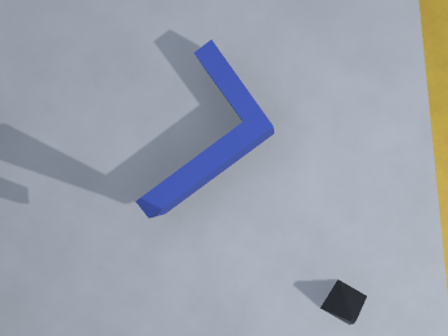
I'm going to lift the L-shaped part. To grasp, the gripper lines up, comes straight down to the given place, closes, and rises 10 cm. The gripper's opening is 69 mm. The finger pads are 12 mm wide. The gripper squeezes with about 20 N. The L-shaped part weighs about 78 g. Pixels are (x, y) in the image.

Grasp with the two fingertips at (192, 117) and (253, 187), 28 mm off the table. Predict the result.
It's held firmly, and lifts cleanly.
